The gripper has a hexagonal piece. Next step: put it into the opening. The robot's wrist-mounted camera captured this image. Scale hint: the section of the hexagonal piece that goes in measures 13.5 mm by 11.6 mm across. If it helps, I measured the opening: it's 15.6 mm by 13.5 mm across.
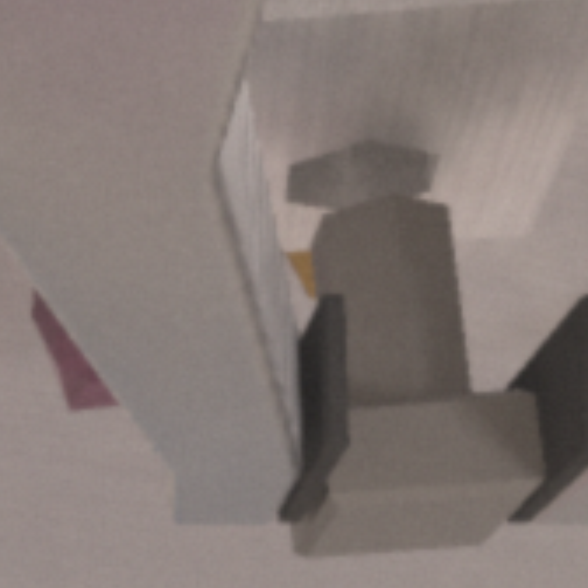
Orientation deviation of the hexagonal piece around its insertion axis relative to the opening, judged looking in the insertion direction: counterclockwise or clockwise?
clockwise
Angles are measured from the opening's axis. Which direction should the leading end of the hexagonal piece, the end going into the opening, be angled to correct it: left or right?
right
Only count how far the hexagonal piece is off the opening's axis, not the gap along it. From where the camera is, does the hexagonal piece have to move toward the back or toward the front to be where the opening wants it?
front
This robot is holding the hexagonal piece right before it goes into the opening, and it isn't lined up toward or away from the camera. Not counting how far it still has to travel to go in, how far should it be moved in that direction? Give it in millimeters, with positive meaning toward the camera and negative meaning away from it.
+3 mm
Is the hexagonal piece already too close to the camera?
No
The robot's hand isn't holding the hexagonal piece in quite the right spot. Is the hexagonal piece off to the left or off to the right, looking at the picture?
It's off to the right.
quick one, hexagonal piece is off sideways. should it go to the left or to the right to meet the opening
to the left
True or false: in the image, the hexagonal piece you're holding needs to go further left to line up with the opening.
True
